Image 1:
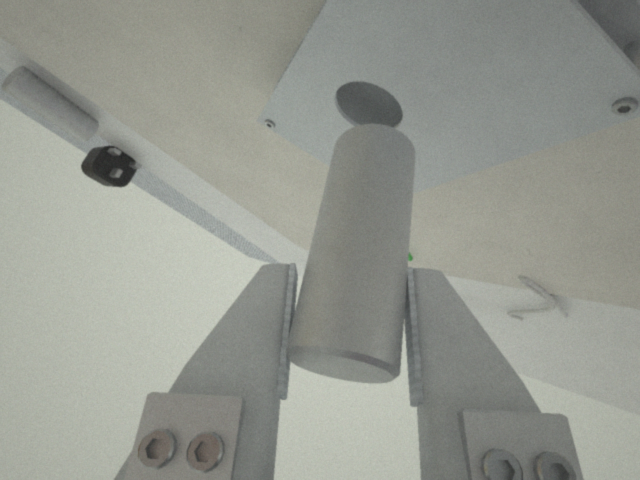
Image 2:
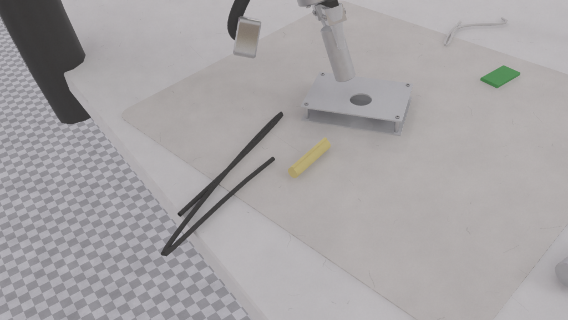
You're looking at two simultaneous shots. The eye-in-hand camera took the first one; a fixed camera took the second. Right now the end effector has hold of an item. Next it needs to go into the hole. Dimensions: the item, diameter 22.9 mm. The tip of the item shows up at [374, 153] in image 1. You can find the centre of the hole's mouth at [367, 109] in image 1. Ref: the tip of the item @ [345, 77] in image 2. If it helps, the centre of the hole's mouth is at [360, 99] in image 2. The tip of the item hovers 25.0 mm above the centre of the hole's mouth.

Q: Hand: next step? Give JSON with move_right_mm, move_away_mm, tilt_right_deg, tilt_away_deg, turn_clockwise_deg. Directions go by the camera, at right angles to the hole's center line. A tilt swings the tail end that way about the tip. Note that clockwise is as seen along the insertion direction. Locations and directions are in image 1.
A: {"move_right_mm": -7.2, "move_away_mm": 16.3, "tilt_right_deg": -9, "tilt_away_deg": 15, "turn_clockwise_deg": 0}
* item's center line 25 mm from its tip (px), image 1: [362, 226]
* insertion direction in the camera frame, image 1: [0.38, -0.89, 0.26]
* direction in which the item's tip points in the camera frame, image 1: [0.19, -0.84, 0.51]
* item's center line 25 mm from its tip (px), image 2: [339, 56]
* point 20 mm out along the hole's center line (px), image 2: [361, 84]
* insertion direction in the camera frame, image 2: [0.06, 0.77, 0.64]
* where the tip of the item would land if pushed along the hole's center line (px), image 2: [345, 96]
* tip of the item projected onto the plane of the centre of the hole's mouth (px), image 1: [402, 85]
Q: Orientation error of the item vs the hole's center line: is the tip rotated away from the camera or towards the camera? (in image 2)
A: towards
